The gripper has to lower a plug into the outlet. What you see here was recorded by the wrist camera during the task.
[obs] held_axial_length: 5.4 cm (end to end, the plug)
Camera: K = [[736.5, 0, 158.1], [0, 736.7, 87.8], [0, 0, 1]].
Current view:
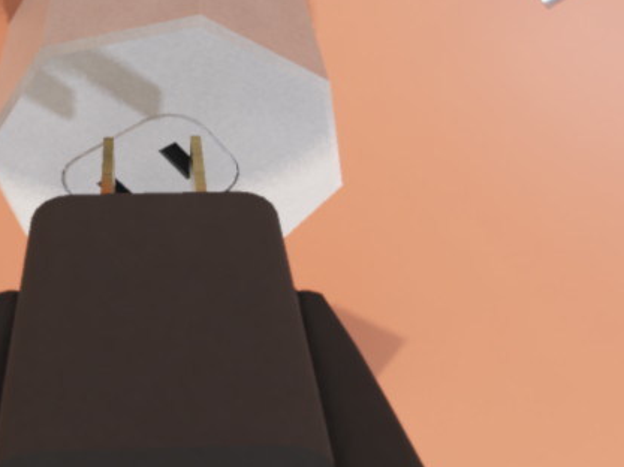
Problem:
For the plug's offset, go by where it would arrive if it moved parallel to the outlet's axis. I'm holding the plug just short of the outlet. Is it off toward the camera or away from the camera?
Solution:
It's off toward the camera.
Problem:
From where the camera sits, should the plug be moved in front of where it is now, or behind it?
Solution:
behind
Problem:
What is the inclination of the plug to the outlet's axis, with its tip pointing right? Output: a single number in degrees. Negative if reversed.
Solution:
-1
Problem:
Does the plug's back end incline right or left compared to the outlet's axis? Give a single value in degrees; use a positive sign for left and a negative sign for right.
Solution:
-1
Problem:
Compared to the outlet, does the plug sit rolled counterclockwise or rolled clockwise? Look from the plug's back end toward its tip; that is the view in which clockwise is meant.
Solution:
clockwise
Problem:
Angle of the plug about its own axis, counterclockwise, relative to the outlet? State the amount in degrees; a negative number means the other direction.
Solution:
-36
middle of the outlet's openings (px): (150, 177)
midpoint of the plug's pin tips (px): (152, 151)
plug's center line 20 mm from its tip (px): (155, 252)
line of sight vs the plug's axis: 40°
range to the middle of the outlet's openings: 12.2 cm
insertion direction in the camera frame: [-0.01, -0.64, 0.77]
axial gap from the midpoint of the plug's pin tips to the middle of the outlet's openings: 5.6 mm
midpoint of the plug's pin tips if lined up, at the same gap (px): (150, 203)
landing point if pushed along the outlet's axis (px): (152, 125)
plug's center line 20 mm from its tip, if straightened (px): (152, 261)
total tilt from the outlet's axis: 5°
